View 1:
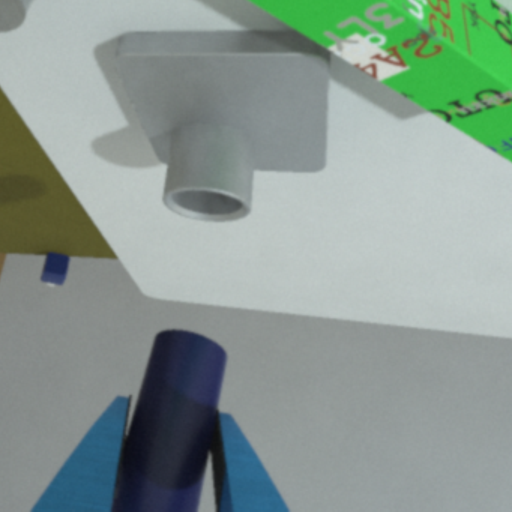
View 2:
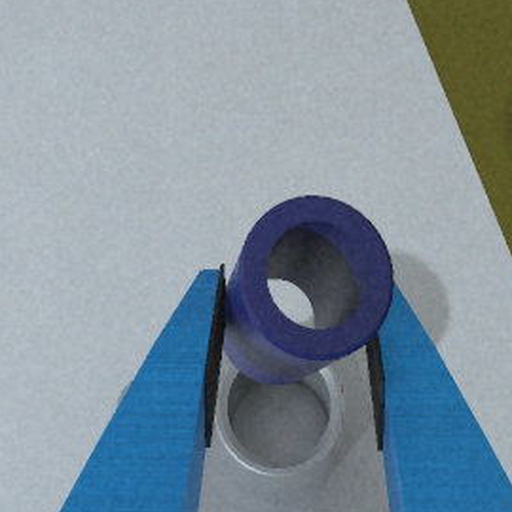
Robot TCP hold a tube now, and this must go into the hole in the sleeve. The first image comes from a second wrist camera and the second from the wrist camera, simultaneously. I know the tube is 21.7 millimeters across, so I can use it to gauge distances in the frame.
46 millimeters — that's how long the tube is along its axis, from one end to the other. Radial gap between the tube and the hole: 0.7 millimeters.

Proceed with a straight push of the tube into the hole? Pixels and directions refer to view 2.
No. Swing the tube's rear end 7.4 degrees to the left and 15.5 degrees further from the camera, pivoting on its tip. Then guide it straight in.
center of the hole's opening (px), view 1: [206, 206]
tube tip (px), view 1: [190, 349]
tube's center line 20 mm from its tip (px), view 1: [173, 421]
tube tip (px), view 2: [276, 319]
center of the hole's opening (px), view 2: [279, 401]
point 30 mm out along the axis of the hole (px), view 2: [277, 348]
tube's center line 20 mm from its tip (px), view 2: [291, 302]
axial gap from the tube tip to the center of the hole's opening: 4.34 cm
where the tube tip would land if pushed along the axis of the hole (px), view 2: [279, 401]
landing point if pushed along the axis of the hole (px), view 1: [206, 206]
